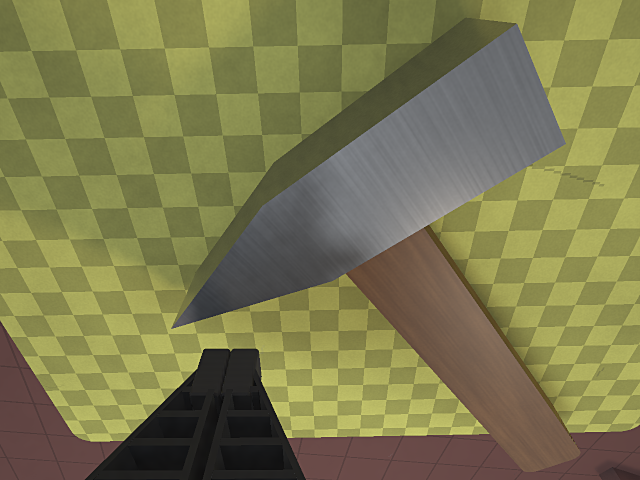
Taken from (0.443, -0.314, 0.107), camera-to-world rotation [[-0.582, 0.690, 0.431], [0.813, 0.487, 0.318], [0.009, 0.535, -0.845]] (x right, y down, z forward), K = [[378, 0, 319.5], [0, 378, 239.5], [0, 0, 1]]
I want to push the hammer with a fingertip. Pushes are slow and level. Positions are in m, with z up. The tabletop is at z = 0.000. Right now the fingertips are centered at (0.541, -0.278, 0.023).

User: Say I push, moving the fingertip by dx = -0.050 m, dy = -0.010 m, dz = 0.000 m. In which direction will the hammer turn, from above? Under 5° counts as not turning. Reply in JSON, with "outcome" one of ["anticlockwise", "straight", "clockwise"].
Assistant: {"outcome": "clockwise"}
